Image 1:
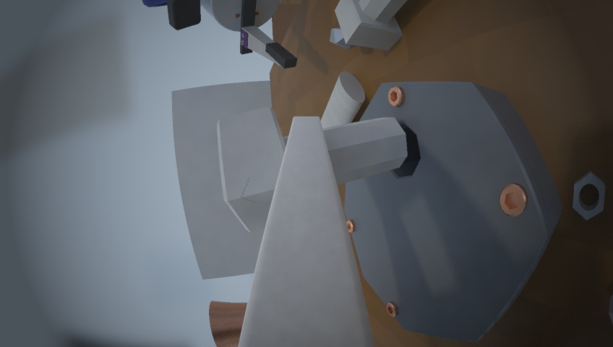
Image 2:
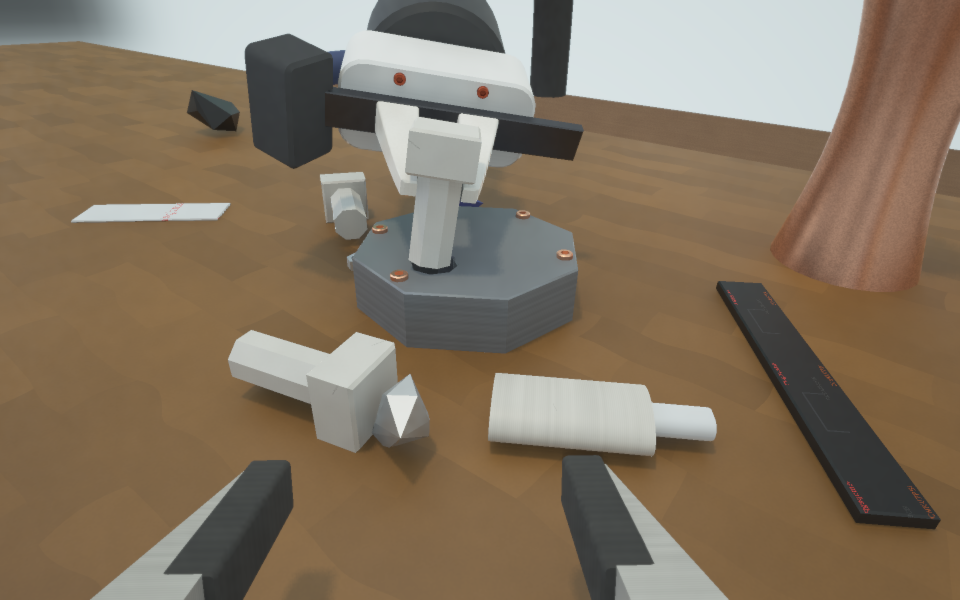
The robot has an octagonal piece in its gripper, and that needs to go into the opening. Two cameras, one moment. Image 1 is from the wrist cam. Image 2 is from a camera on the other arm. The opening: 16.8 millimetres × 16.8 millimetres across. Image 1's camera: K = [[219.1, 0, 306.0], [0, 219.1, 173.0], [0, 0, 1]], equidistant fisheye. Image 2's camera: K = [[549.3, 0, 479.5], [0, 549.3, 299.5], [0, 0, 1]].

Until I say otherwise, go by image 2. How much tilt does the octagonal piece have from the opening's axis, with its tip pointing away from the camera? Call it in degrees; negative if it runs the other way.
-2
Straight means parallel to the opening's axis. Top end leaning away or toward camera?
away
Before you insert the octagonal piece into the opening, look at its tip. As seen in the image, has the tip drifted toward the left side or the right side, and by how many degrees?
The left side, 8 degrees
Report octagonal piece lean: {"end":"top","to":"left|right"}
{"end":"top","to":"right"}
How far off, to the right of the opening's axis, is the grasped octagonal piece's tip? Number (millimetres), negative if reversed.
-1.7
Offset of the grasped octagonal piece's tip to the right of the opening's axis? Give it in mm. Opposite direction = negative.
-1.7
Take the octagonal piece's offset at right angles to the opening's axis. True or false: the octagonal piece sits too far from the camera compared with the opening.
False
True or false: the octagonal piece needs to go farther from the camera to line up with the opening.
True
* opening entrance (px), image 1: (399, 151)
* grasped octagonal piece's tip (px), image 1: (391, 141)
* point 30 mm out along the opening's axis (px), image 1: (312, 160)
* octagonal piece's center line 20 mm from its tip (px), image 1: (334, 155)
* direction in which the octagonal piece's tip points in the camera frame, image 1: [0.95, -0.24, 0.18]
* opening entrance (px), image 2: (434, 263)
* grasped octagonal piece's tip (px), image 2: (429, 259)
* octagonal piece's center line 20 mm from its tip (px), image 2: (436, 209)
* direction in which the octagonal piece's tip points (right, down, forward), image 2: [-0.16, 0.88, 0.45]
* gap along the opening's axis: 3.0 mm
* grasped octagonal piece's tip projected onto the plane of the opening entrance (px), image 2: (430, 266)
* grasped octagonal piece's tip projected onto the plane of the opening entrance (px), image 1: (398, 141)
